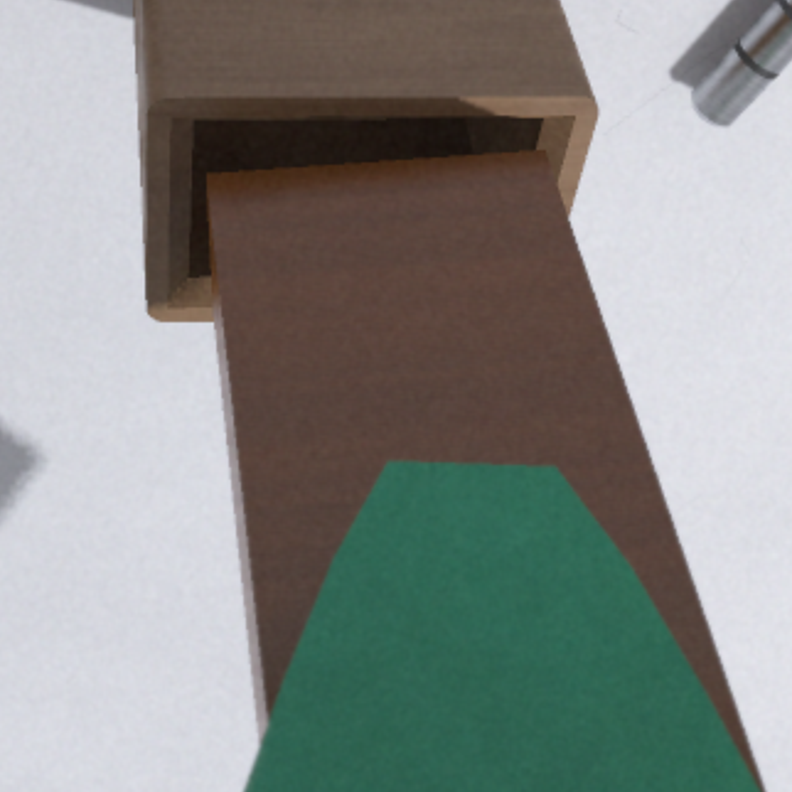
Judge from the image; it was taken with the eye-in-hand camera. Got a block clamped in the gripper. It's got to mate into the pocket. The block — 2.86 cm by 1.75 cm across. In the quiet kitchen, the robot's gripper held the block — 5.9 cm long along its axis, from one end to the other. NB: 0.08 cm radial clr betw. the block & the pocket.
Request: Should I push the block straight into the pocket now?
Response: Not yet. Twist the block 3.8° clockwise, as seen from its rear end. Then slide it straight in.

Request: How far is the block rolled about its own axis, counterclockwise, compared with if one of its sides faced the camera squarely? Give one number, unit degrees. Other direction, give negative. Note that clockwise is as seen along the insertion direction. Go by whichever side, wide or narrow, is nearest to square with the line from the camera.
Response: -11.1
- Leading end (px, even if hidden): [372, 232]
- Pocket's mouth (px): [362, 216]
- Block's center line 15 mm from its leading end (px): [399, 360]
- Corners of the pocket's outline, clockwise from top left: [194, 135], [548, 133], [509, 286], [189, 293]
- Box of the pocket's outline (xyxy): [189, 133, 548, 293]
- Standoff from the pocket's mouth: 2.1 mm
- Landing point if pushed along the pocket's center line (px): [368, 215]
